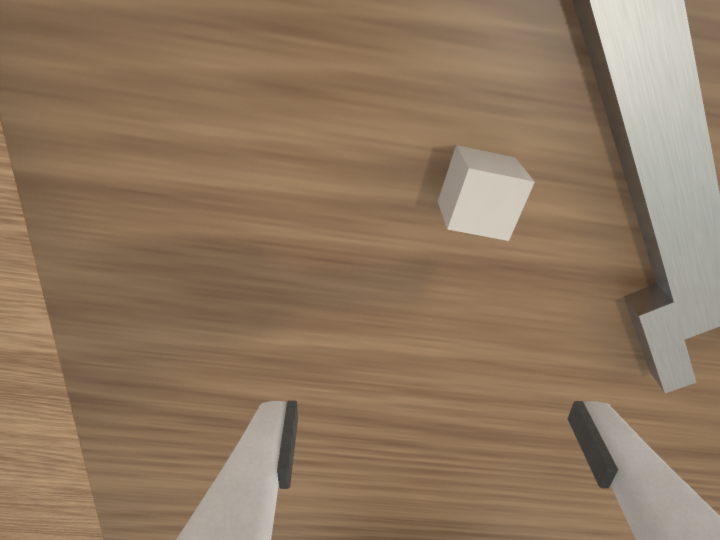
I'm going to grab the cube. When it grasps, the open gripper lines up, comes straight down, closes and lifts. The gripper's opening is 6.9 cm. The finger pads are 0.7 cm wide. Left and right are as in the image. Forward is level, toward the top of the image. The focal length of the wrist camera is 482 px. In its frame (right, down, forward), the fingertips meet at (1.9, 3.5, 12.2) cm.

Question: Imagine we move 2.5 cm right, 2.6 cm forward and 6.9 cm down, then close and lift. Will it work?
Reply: Yes
